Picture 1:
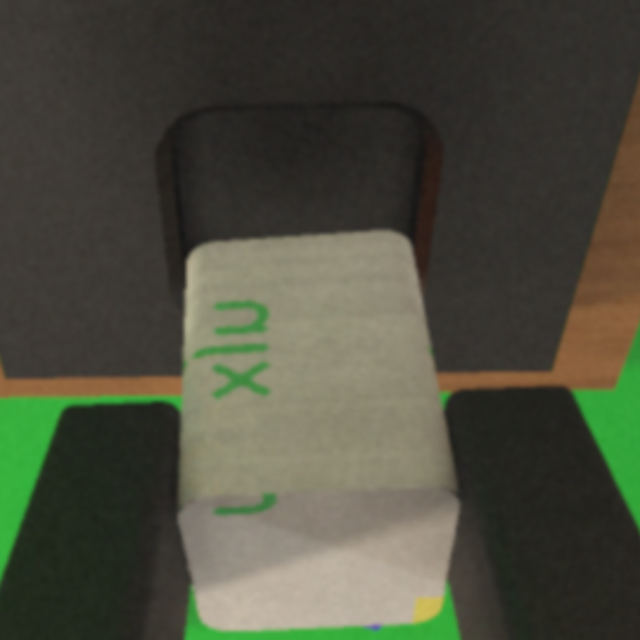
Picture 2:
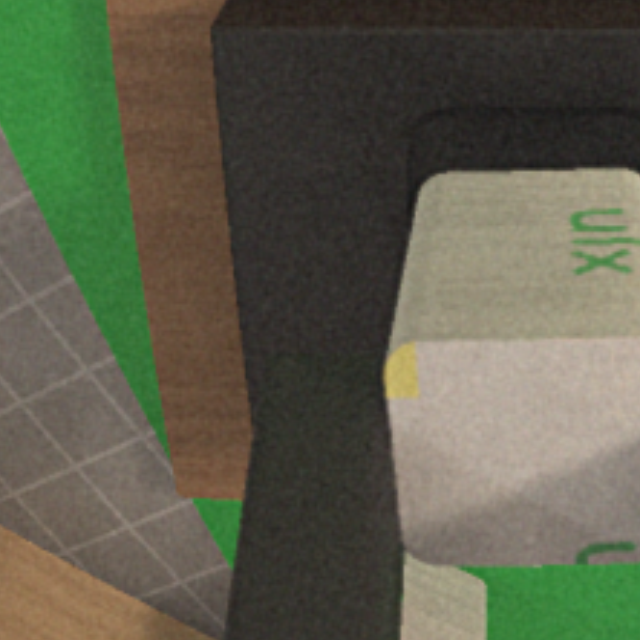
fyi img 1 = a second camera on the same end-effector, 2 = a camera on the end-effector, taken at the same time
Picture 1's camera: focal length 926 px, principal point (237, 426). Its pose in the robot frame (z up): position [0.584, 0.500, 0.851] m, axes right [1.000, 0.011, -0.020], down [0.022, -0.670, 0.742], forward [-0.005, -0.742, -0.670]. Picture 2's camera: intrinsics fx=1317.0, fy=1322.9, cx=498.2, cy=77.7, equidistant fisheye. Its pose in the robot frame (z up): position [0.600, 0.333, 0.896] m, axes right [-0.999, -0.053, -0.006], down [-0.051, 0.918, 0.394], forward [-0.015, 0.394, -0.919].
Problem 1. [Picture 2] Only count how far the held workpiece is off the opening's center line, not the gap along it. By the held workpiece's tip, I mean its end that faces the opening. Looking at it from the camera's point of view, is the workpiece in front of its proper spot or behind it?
front
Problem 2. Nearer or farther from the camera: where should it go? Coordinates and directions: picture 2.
farther
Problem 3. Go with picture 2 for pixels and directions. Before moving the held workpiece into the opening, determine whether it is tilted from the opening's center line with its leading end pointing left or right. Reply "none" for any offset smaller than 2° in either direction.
none
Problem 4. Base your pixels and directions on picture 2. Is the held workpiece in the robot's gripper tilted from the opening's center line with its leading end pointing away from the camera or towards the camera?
away
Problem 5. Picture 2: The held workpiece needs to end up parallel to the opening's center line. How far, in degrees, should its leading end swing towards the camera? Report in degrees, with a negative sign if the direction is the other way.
3
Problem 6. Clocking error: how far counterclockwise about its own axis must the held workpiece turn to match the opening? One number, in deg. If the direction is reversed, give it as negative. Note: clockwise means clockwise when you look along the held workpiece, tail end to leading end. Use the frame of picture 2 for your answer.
-2
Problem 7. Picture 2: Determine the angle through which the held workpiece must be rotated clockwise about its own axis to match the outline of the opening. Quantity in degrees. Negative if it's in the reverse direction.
2
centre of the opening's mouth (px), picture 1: (297, 228)
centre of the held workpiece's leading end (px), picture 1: (301, 318)
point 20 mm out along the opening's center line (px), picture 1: (301, 323)
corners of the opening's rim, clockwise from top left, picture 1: (165, 121), (434, 114), (407, 318), (186, 322)
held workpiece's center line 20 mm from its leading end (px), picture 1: (309, 436)
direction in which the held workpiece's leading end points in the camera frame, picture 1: [-0.01, -0.77, 0.63]
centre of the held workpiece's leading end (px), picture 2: (536, 273)
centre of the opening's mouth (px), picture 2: (535, 237)
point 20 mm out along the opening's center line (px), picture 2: (538, 320)
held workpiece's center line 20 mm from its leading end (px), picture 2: (535, 362)
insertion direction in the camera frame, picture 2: [0.01, -0.39, 0.92]
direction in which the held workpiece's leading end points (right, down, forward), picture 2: [0.03, -0.35, 0.94]
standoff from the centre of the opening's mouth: 15.0 mm
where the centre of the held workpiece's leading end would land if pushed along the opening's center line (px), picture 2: (534, 214)
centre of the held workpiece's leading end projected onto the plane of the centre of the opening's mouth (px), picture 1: (298, 249)
